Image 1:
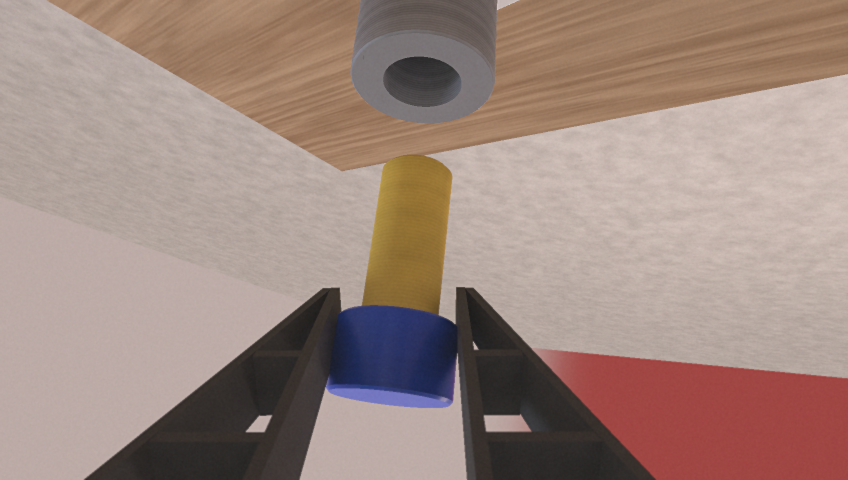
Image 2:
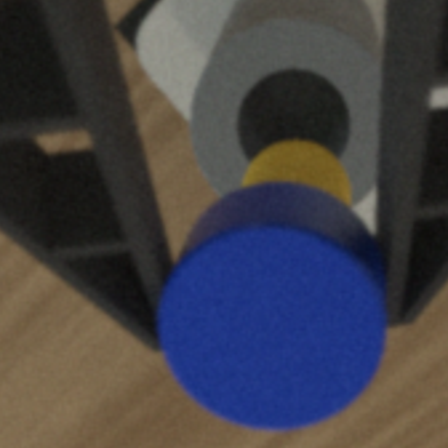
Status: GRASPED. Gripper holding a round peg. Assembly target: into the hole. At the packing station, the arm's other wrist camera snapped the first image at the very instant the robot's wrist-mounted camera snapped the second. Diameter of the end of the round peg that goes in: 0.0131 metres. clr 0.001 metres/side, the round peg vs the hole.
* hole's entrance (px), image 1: [422, 83]
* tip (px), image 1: [417, 170]
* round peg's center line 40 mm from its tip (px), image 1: [390, 387]
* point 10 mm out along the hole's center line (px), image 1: [418, 127]
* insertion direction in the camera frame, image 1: [0.07, -0.92, 0.38]
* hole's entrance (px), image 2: [293, 127]
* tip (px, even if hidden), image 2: [296, 192]
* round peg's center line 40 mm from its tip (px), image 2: [272, 325]
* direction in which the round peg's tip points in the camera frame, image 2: [0.10, -0.47, 0.88]
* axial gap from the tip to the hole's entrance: 16.8 mm
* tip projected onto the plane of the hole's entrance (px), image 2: [298, 156]
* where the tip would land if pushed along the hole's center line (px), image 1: [424, 95]
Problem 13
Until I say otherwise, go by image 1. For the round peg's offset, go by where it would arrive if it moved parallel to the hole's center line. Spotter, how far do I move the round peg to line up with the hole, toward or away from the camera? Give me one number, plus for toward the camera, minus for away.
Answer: +3.9 mm
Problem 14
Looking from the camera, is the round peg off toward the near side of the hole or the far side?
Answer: Far side
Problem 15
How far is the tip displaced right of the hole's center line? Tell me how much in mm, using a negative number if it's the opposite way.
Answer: 0.6
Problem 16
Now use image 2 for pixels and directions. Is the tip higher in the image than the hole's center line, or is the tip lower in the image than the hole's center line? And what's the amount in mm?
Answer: lower, 3.9 mm
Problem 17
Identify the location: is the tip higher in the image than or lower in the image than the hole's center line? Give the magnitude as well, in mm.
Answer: lower, 3.9 mm
